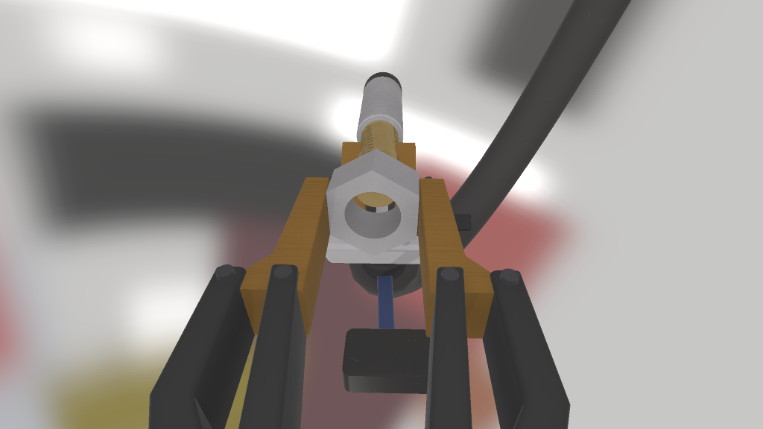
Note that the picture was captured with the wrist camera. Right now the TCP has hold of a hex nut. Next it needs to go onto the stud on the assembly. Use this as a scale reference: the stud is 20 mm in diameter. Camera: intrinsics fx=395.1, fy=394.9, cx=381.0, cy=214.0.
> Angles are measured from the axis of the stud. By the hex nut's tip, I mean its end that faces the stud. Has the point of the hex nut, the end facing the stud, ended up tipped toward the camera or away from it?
Away from it
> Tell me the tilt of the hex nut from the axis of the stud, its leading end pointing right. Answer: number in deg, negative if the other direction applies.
3
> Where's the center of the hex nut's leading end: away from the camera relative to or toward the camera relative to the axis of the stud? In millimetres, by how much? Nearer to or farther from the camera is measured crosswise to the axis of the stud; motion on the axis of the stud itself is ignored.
Toward, 6 mm
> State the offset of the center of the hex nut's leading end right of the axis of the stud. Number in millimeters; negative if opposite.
0
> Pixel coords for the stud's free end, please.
(376, 189)
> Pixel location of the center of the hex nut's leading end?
(376, 191)
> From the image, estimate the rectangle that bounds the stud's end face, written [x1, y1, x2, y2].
[355, 171, 398, 206]
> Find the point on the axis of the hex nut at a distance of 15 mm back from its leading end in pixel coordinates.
(373, 213)
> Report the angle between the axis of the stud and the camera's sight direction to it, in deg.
33°
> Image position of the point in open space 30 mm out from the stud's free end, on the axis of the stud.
(373, 235)
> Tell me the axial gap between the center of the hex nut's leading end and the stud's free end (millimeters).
11 mm
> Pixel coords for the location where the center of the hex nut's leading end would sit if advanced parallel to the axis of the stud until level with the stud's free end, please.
(377, 177)
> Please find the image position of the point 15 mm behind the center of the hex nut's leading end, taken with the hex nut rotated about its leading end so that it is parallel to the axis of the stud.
(375, 214)
